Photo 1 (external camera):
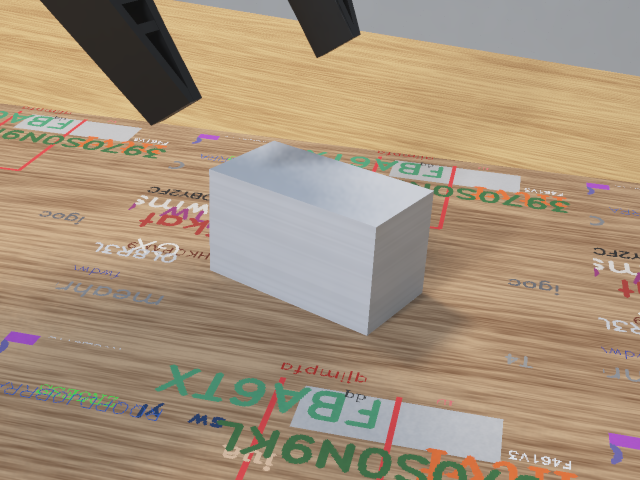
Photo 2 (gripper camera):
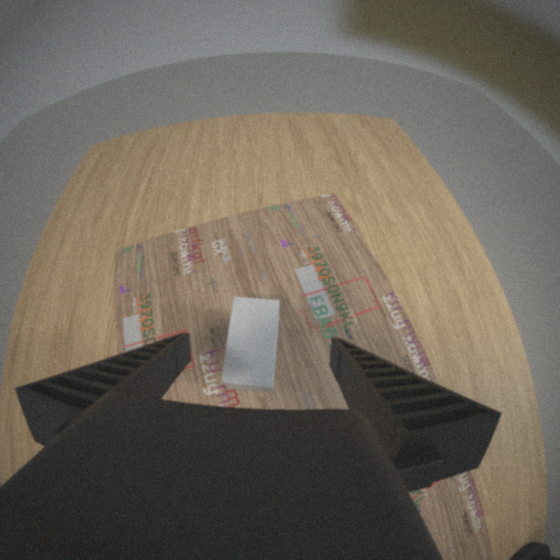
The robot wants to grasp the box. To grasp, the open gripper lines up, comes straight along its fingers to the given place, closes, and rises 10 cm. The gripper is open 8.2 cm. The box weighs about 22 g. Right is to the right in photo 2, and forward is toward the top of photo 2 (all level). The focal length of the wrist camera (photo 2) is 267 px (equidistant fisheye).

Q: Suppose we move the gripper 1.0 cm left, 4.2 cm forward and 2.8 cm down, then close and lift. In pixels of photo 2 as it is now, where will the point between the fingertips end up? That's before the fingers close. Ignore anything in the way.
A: (248, 304)

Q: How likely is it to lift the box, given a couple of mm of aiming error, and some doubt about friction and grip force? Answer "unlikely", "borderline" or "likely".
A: unlikely
